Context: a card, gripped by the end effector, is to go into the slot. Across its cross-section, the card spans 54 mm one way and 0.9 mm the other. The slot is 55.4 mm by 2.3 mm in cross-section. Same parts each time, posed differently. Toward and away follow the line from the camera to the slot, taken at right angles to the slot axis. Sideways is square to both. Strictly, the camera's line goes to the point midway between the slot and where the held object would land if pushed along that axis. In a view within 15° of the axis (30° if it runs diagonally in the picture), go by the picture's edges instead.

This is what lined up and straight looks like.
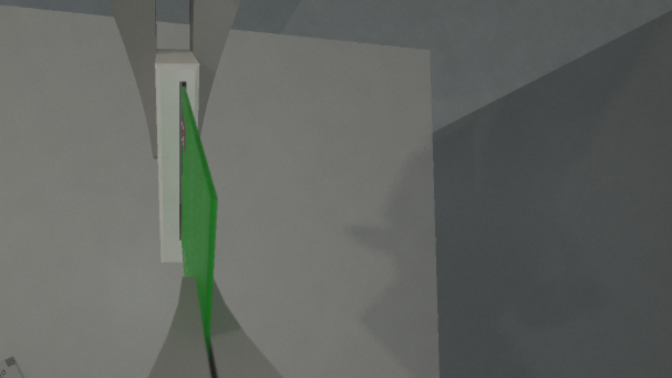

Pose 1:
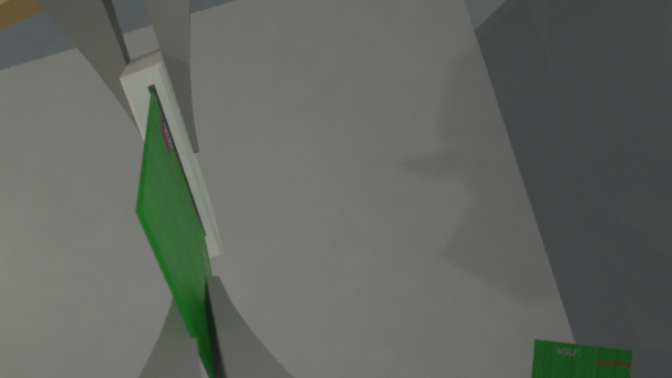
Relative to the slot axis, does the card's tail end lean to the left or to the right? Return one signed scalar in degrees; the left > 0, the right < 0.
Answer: 0.0
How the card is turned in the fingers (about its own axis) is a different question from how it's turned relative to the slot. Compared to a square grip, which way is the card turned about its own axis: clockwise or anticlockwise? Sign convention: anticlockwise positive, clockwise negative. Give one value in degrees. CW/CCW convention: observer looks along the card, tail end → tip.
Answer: 19.1
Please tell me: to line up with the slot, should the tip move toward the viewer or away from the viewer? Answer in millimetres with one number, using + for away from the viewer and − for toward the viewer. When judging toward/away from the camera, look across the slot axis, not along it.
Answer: -1
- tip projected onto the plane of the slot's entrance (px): [180, 171]

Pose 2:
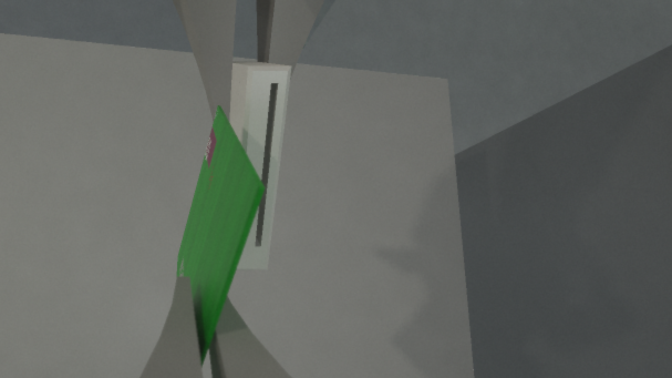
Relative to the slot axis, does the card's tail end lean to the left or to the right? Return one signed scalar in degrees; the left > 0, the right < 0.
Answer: 2.9
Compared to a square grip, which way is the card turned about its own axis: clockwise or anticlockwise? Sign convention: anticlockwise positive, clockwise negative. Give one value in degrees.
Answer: -13.6
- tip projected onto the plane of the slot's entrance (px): [197, 187]

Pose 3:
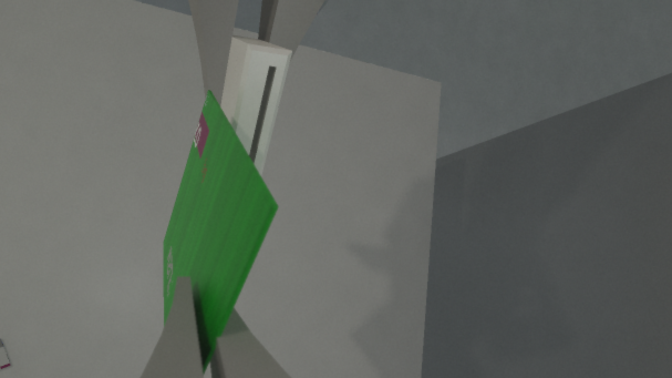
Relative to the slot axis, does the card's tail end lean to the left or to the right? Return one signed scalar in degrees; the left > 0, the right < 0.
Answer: 0.0
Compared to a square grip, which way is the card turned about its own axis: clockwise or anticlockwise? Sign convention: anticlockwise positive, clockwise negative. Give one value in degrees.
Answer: -15.8
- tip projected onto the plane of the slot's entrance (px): [184, 173]

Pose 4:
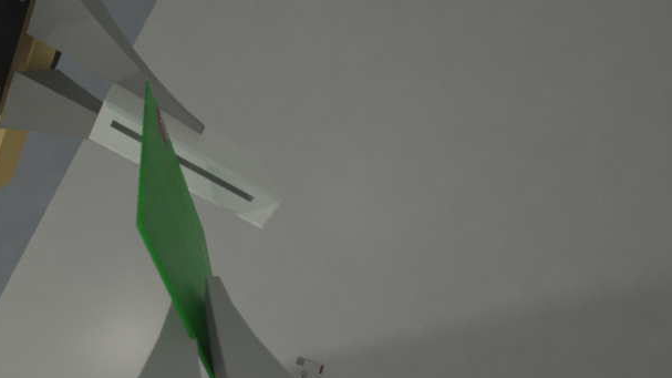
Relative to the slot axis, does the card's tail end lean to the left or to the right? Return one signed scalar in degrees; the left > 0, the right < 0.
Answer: -0.4
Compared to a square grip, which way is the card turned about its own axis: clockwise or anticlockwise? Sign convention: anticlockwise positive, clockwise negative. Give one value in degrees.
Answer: 19.7
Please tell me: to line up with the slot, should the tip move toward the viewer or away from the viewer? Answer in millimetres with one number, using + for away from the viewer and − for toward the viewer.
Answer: 2
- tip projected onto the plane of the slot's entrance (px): [177, 160]

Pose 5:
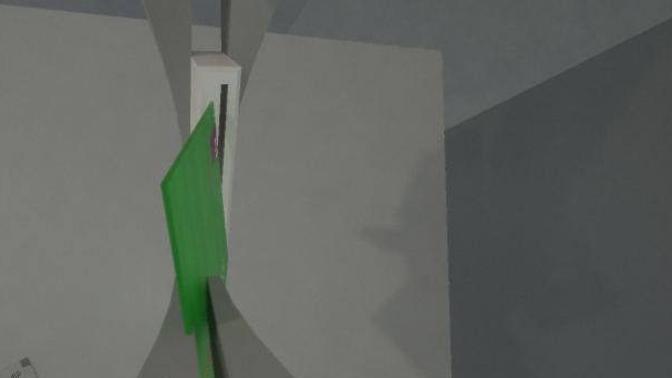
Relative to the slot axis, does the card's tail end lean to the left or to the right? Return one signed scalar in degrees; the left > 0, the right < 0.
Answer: 8.2
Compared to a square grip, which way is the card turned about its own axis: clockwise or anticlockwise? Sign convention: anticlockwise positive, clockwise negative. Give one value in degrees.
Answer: 8.2
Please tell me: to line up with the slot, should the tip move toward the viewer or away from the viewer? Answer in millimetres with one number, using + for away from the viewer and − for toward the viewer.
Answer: -3
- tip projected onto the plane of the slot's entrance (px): [218, 181]

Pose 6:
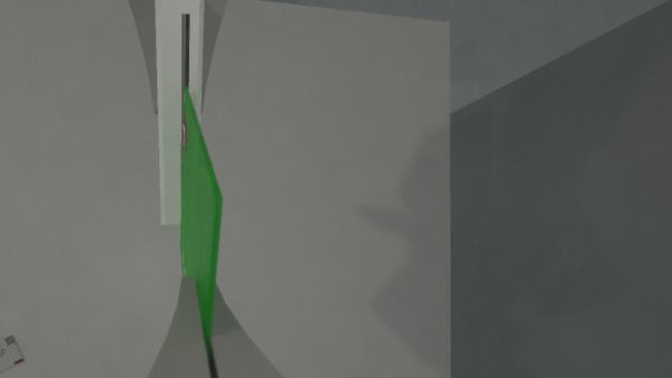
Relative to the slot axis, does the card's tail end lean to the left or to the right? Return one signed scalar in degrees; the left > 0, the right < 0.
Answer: -1.2
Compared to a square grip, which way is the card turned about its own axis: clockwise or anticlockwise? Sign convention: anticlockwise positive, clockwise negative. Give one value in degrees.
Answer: -1.3
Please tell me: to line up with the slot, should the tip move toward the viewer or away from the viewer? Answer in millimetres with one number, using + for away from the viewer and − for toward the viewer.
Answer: -17
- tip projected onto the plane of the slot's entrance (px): [183, 172]

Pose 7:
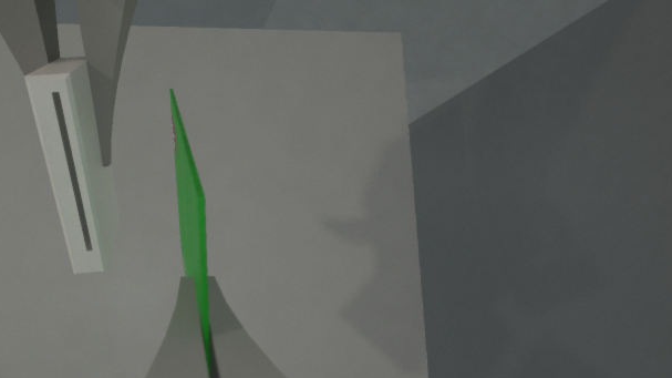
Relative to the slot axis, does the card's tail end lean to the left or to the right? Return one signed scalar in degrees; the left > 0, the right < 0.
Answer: -1.2
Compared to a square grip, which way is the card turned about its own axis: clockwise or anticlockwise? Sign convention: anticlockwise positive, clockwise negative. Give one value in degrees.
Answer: 3.8
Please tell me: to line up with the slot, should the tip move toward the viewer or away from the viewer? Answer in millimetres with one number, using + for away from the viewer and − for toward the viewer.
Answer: 11
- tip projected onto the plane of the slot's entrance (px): [177, 174]
